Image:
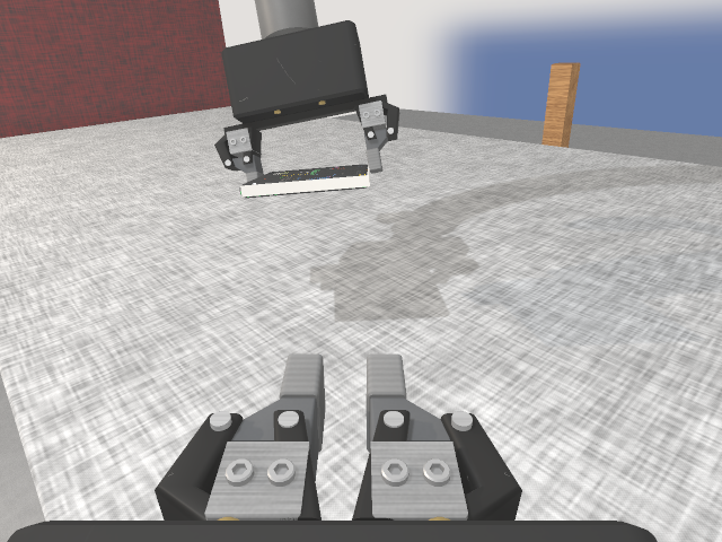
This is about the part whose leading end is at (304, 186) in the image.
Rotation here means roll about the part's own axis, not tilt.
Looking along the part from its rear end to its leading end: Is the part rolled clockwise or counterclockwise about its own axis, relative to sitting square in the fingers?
Counterclockwise
